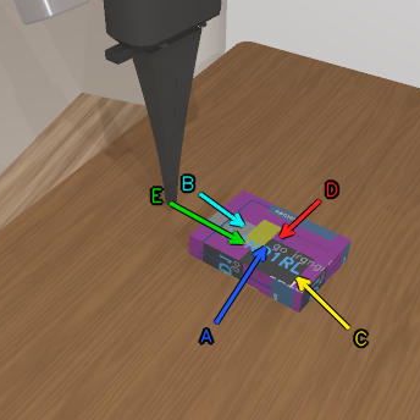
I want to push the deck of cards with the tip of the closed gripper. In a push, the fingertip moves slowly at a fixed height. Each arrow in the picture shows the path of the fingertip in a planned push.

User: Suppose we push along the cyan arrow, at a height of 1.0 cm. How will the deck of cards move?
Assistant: It slides along with almost no turn.

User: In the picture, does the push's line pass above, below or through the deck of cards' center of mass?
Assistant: Through it

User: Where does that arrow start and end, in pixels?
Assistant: From (200, 194) to (242, 224)
